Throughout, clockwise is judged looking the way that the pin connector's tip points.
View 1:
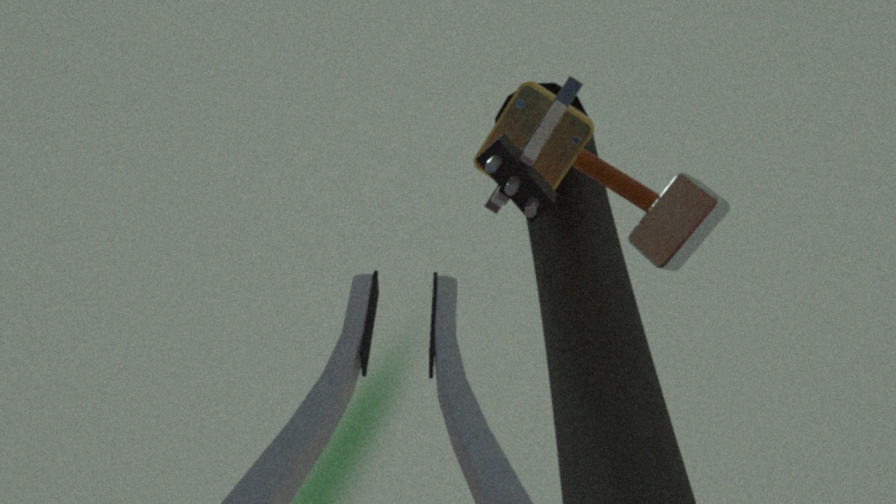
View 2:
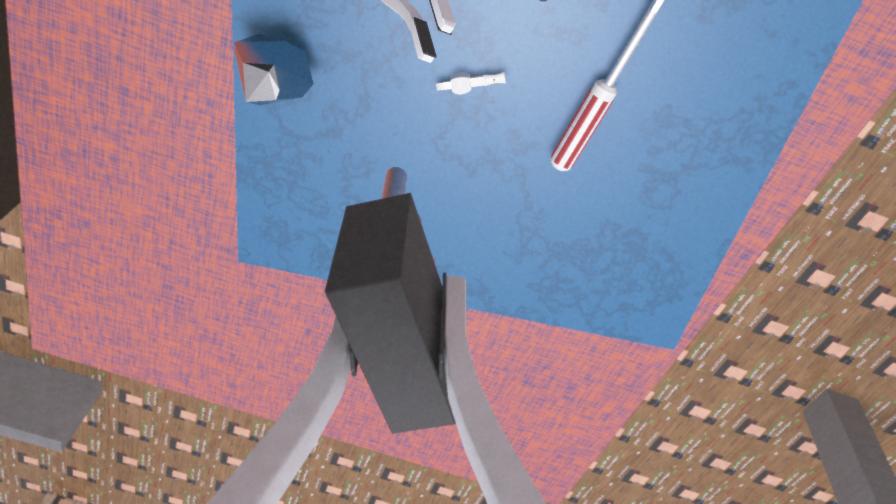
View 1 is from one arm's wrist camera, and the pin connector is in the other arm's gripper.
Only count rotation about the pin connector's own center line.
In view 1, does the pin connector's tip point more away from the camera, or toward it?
Toward

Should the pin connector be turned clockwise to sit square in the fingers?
Yes

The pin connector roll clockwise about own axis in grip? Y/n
No

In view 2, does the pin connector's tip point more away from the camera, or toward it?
Away
